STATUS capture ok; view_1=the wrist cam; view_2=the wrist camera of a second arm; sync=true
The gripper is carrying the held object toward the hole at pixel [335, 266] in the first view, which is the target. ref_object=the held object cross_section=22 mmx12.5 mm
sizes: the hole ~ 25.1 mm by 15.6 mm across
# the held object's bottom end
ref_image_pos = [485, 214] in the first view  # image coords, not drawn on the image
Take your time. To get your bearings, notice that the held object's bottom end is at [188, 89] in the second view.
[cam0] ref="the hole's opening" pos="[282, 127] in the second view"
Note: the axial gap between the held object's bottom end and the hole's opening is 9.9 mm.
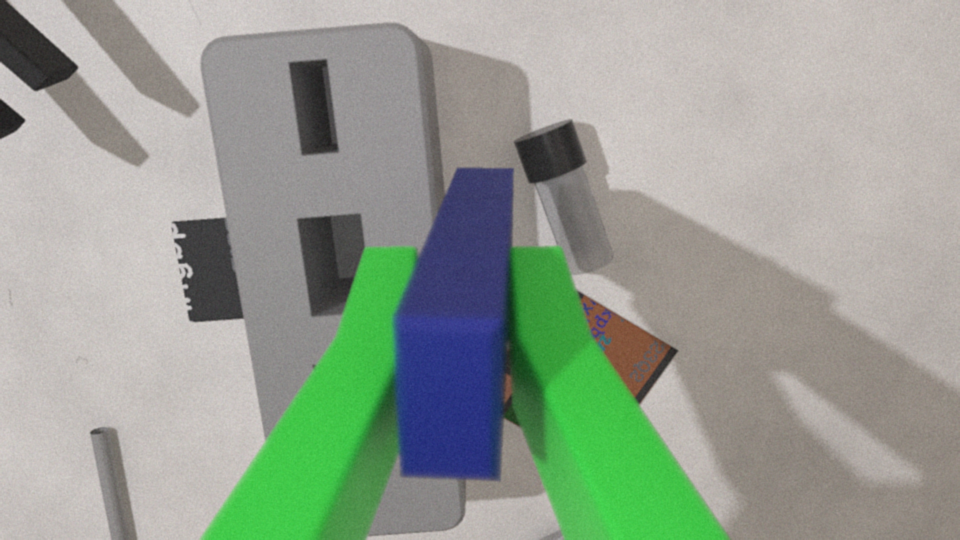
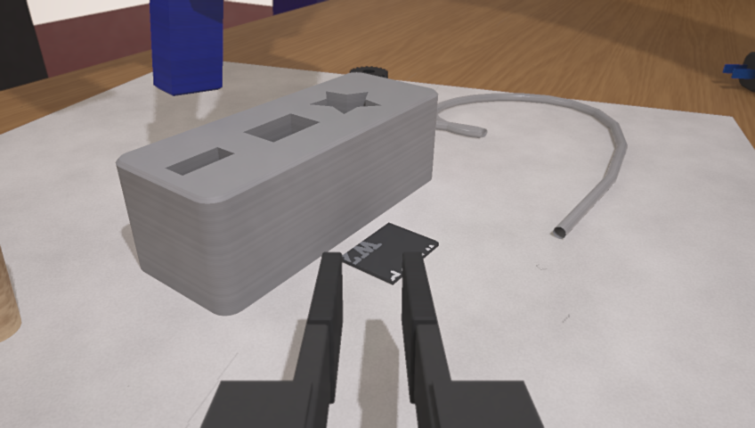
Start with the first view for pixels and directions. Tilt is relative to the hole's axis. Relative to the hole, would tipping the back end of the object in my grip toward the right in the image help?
Yes
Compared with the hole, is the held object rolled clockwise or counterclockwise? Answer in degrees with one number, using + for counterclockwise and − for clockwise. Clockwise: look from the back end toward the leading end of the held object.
-5
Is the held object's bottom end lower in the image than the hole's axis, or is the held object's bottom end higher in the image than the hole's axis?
higher
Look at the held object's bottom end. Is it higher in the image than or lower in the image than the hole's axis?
higher
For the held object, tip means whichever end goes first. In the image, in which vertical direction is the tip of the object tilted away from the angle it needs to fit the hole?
Up
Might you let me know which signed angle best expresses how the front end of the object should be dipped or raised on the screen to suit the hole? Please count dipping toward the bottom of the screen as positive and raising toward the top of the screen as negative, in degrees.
+6°
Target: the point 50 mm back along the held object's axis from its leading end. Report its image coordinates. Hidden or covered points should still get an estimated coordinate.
[468, 301]
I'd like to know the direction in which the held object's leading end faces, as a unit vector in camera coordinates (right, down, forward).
[0.06, -0.35, 0.93]
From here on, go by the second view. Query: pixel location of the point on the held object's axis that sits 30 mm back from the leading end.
[187, 7]
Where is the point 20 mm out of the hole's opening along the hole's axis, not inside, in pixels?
[278, 74]
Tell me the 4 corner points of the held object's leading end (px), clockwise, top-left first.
[158, 88], [203, 82], [218, 89], [173, 96]
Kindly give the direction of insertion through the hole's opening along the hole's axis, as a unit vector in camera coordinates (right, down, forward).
[-0.01, 0.87, 0.50]
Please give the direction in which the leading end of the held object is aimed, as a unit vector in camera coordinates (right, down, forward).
[-0.13, 0.88, 0.46]
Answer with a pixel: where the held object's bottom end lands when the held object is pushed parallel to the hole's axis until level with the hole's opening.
[192, 113]
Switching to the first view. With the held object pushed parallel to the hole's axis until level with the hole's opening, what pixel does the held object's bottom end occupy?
[484, 207]
